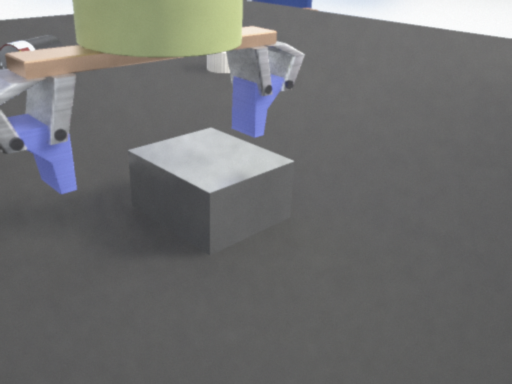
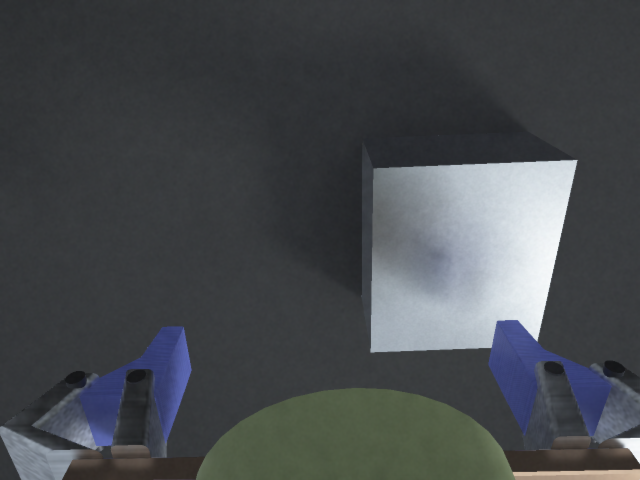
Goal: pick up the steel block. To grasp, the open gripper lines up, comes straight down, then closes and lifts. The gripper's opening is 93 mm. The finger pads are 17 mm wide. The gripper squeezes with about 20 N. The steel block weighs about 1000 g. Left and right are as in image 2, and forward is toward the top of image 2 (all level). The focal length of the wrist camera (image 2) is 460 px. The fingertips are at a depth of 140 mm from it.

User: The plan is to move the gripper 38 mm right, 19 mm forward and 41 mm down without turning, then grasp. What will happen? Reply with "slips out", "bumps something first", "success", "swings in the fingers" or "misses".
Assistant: success

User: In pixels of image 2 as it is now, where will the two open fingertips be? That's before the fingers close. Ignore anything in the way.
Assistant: [311, 233] and [564, 229]

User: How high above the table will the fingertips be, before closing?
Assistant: 10 mm

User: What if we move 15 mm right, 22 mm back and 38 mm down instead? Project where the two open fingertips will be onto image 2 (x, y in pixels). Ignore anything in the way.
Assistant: [254, 329] and [485, 324]

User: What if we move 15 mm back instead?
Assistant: [193, 385] and [484, 379]
